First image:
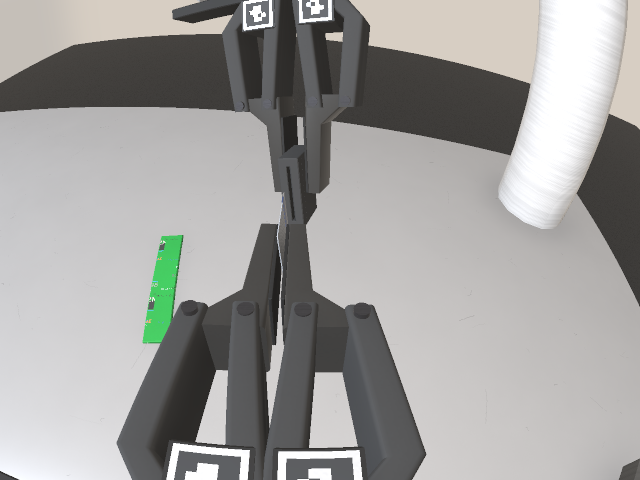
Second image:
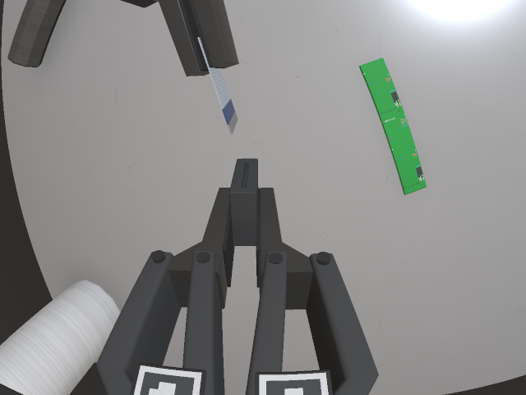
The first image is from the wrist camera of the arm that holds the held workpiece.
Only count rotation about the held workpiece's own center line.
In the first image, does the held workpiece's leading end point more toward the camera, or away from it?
away
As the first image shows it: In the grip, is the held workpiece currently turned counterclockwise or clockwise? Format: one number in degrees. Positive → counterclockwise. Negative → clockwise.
5.9
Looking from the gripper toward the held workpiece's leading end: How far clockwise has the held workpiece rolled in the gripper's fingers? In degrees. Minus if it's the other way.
-5.9
